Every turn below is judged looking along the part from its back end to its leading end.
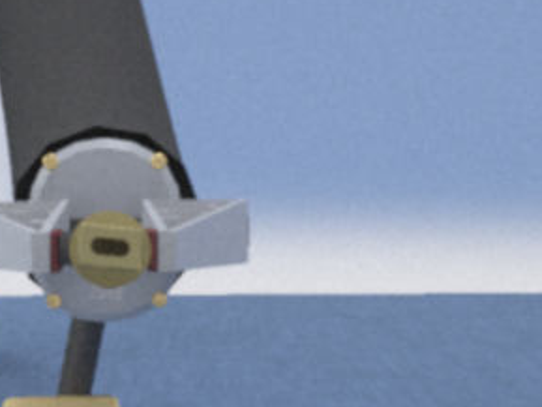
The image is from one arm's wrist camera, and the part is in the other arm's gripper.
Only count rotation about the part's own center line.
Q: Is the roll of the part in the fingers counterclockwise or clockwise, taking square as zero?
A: Counterclockwise
